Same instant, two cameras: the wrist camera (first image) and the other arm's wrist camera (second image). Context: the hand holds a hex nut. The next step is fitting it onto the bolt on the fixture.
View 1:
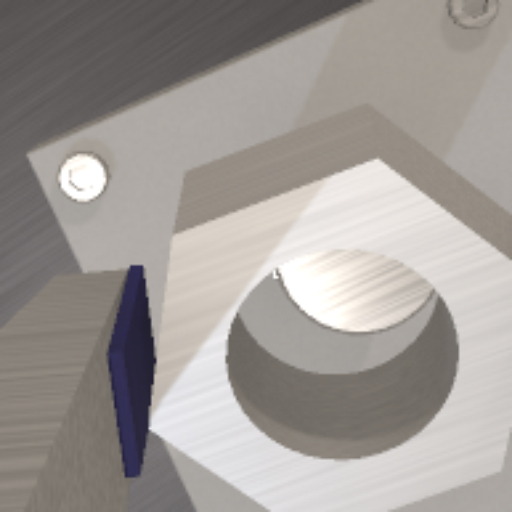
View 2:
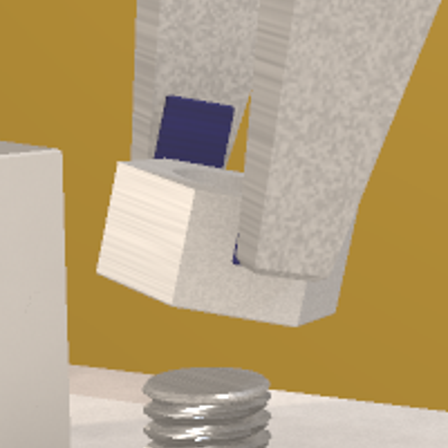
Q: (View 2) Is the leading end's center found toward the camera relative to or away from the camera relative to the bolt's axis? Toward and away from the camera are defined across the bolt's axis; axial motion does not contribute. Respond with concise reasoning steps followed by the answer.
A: Leading end at [217, 294], bolt at [206, 380]
Gap along the axis ≈ 14.1 mm
Pushed straight on, it lands at [218, 385]
Its miss has a component of 5.5 px toward the camera
Scale that way ≈ 1.57 px/mm
Offset = 5.5 / 1.57 = 3.5 mm
Final answer: toward

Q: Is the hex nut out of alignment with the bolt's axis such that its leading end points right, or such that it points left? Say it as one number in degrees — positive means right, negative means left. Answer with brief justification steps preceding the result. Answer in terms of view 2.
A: Leading end at [217, 294]
10 mm back along its center line: [230, 229]
If it were straight, that would be at [216, 228]
The difference has a component of 14.5 px right
At about 6.71 px/mm, that's 14.5 / 6.71 = 2.2 mm
Its tail end leans asin(2.2 / 10) = 13° that way, so its leading end points left
Final answer: -13
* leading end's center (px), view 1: [336, 281]
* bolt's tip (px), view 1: [361, 249]
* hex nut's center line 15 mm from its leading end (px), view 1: [342, 347]
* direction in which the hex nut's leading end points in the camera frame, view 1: [-0.04, -0.34, 0.94]
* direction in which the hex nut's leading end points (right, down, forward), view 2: [-0.21, 0.97, 0.13]
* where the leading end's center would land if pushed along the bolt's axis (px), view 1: [325, 256]
